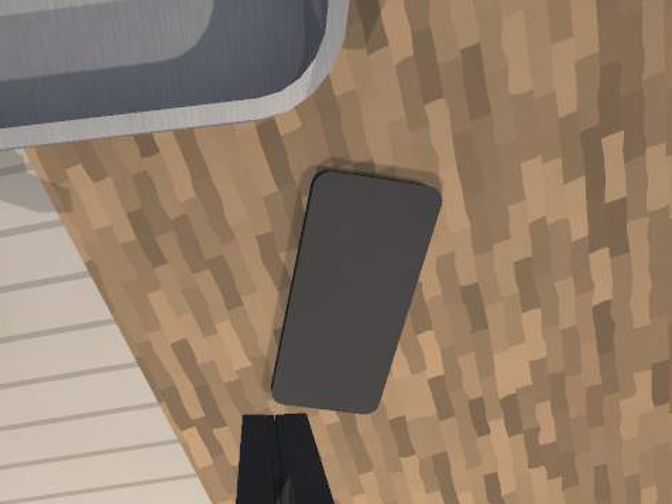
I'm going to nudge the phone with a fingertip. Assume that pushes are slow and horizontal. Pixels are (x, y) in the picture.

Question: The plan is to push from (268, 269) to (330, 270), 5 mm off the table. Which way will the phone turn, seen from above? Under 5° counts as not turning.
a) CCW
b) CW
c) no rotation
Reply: b

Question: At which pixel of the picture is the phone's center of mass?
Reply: (347, 303)

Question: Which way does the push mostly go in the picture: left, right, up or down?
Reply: right
